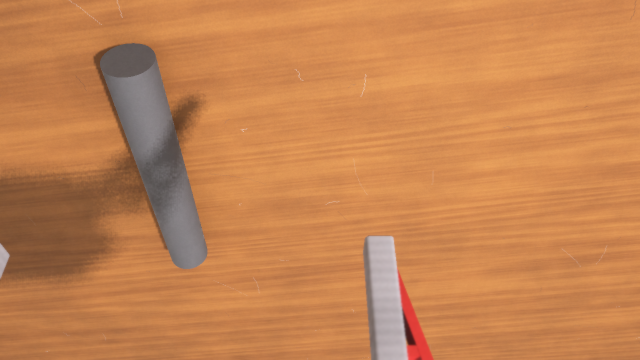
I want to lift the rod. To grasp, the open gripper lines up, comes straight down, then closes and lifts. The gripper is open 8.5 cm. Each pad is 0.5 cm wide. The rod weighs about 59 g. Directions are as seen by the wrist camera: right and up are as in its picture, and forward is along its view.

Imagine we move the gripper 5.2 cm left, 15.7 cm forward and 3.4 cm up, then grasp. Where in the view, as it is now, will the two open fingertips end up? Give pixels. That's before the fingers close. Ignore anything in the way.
(78, 145) and (241, 144)

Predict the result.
It's held firmly, and lifts cleanly.

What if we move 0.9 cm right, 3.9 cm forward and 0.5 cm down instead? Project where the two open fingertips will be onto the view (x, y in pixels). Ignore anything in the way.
(106, 246) and (382, 244)

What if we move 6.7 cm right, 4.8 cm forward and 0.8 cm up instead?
(295, 202) and (555, 200)
